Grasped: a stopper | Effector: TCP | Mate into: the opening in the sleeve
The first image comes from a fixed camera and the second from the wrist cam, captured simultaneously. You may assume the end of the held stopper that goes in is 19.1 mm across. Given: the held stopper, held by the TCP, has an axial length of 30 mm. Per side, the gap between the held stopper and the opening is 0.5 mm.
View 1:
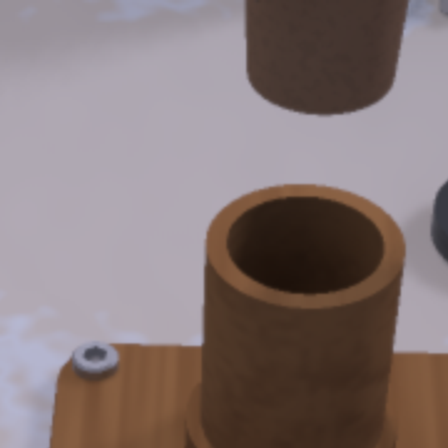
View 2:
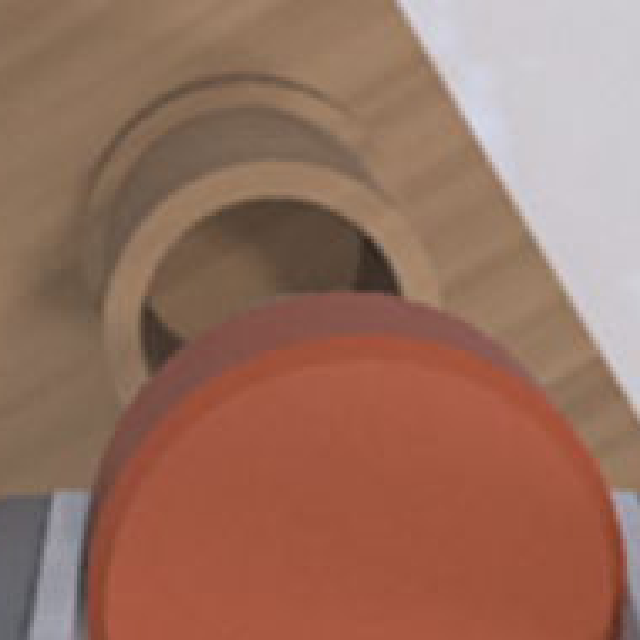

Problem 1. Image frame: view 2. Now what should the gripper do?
It's lined up and straight, so guide it straight in.
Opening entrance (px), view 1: (305, 244)
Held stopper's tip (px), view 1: (320, 72)
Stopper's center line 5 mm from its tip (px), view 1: (323, 34)
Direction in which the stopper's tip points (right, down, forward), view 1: [0.01, 0.66, 0.75]
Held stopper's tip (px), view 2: (306, 427)
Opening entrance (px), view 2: (273, 328)
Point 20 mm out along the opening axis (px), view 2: (297, 402)
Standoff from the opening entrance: 25.1 mm
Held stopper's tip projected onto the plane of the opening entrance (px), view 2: (274, 330)
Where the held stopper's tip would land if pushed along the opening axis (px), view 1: (306, 244)
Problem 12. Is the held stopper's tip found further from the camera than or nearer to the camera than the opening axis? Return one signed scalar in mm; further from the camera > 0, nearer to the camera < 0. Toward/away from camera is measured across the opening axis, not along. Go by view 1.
0.0
